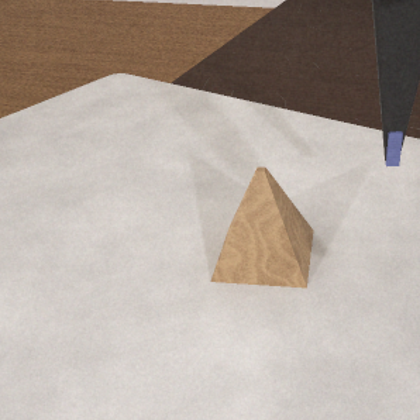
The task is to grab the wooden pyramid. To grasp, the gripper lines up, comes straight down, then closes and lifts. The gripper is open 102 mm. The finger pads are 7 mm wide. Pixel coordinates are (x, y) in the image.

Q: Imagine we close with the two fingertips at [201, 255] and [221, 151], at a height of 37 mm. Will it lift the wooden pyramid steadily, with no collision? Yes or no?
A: No
